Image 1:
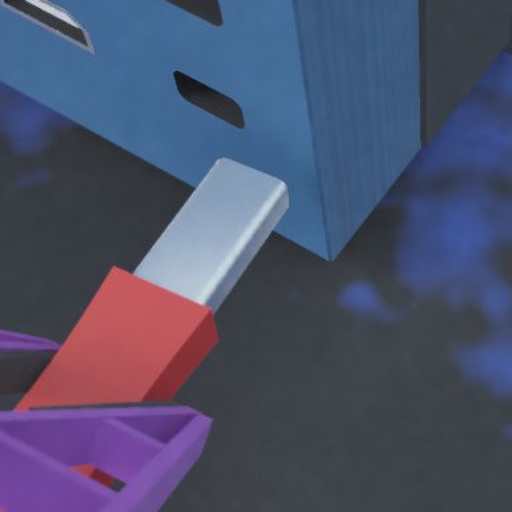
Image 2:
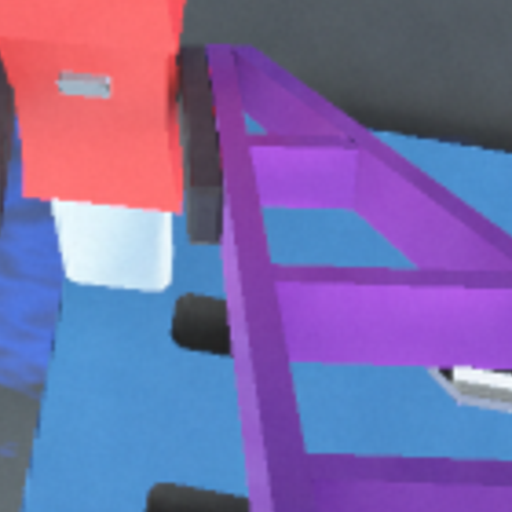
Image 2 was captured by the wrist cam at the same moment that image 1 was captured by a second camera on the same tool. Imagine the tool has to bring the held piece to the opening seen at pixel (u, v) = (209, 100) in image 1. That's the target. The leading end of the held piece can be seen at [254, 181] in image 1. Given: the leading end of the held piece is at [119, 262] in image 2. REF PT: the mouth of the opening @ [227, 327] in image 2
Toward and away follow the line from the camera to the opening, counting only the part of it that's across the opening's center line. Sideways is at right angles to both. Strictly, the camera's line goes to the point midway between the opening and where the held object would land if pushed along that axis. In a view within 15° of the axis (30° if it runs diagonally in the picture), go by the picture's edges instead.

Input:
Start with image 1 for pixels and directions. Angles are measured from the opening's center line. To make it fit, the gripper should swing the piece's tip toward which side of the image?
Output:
Right
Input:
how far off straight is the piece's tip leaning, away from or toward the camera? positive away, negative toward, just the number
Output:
+7°
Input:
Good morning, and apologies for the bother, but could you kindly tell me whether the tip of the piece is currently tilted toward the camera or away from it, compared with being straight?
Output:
Away
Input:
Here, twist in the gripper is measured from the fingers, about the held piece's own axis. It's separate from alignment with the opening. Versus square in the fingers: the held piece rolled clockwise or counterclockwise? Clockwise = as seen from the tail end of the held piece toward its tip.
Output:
clockwise
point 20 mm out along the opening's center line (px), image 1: [109, 212]
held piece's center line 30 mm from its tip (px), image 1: [120, 368]
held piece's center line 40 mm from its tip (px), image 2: [92, 50]
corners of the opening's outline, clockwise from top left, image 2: [176, 290], [285, 309], [280, 366], [168, 346]
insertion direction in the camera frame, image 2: [-0.02, 0.57, 0.82]
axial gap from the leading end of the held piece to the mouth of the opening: 6 mm
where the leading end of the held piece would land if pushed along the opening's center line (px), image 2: [115, 290]
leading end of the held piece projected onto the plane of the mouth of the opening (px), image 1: [283, 147]
